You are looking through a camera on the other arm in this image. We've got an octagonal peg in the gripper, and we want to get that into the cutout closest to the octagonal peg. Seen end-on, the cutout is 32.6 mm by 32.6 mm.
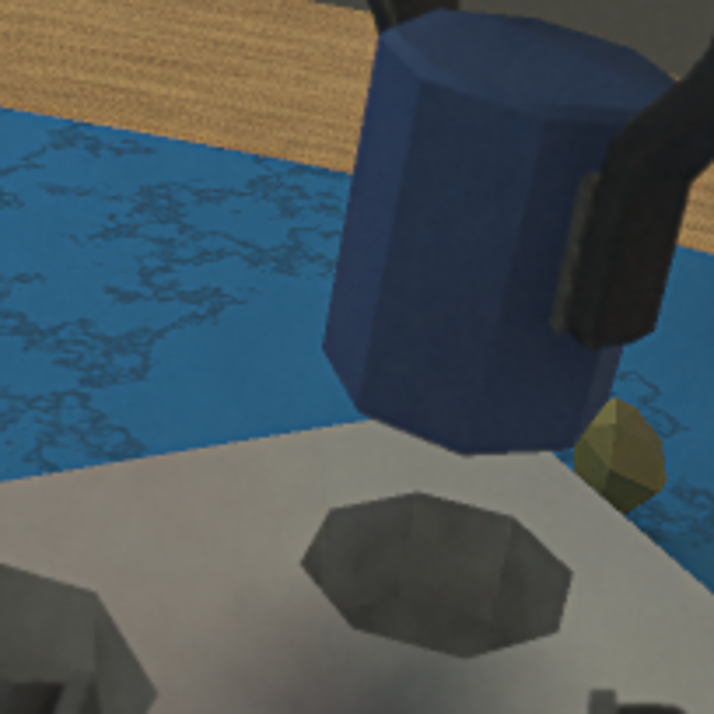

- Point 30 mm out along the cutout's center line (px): [481, 356]
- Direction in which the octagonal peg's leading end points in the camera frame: [-0.19, 0.82, 0.54]
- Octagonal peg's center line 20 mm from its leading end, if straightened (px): [494, 227]
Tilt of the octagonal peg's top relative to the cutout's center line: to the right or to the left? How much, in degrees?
2° right
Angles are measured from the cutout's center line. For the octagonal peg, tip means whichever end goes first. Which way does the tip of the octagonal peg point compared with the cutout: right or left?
Left
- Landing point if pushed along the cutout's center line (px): [432, 550]
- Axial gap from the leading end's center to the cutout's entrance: 24.3 mm
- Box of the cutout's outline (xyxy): [304, 494, 571, 654]
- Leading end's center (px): [464, 383]
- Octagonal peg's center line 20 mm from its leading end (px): [500, 231]
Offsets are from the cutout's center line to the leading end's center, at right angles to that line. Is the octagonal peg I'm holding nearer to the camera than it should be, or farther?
It's farther than it should be.
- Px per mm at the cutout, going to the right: 8.0
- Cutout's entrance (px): [439, 568]
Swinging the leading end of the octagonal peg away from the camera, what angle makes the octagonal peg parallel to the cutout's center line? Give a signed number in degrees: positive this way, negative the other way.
-2
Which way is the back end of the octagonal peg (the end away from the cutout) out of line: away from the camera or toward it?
Toward it
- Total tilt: 3°
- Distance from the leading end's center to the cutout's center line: 4.0 mm
